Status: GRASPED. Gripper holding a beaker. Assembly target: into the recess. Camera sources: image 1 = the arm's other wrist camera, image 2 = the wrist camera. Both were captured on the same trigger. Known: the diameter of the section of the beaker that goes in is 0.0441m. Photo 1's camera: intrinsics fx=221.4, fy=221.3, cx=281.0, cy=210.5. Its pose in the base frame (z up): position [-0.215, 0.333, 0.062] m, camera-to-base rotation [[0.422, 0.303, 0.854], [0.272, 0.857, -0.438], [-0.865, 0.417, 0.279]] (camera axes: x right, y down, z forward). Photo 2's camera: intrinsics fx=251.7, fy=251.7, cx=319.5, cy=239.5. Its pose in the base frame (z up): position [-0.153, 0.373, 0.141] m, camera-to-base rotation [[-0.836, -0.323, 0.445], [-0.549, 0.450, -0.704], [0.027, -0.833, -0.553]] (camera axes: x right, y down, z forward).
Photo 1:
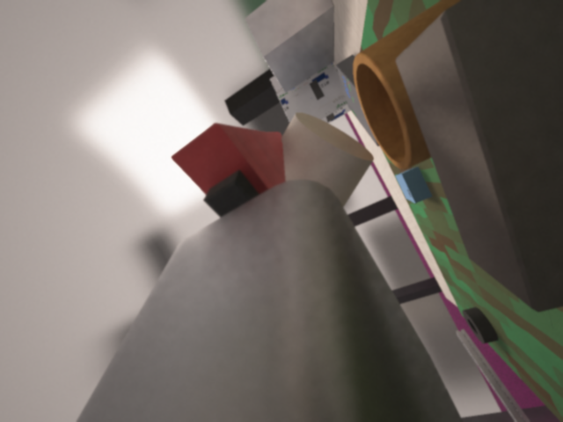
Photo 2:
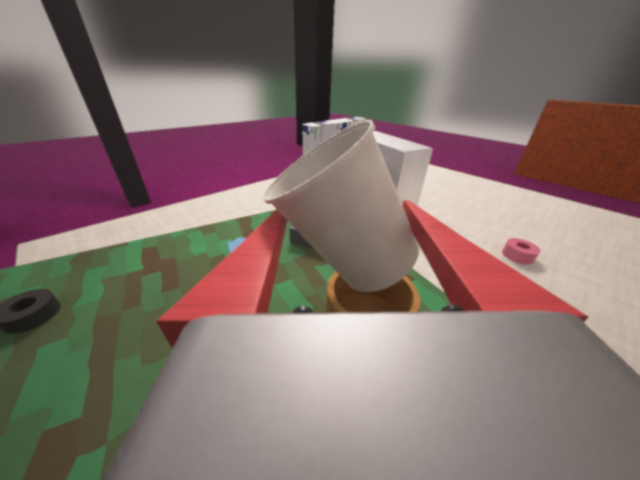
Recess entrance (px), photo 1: (378, 116)
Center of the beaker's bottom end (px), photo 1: (335, 135)
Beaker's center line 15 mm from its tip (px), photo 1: (319, 161)
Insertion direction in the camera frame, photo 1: [0.86, -0.42, -0.28]
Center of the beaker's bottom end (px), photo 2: (379, 260)
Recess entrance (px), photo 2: (372, 289)
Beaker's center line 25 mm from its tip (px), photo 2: (358, 227)
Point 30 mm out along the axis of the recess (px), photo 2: (380, 249)
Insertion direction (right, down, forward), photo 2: [-0.03, 0.83, 0.55]
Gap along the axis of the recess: 20.3 mm
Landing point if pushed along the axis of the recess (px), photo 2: (374, 287)
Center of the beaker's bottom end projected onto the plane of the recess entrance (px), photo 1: (375, 112)
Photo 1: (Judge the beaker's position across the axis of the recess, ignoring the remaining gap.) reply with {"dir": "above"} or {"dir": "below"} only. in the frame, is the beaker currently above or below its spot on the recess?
{"dir": "above"}
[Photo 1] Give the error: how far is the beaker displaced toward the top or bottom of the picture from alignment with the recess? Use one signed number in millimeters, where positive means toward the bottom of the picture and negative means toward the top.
-2.1 mm
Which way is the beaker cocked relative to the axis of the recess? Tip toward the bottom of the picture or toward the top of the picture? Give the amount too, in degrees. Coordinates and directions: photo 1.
31.5° up
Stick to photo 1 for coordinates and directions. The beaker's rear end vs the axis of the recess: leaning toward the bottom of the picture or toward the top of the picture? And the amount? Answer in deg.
31.5° down
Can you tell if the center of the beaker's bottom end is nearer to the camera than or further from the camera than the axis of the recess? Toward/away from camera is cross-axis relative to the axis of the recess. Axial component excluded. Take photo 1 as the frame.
Further
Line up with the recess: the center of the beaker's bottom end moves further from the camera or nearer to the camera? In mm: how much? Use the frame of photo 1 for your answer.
1.9 mm nearer
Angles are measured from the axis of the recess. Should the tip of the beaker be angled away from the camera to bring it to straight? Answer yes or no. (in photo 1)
yes
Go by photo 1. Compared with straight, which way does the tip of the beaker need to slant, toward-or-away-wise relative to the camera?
Away from the camera
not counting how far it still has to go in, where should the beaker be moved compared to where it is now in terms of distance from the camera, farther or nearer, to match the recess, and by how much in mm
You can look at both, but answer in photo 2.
nearer, 2.8 mm
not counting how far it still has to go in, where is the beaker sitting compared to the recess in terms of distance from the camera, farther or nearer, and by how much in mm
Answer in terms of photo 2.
farther, 2.8 mm
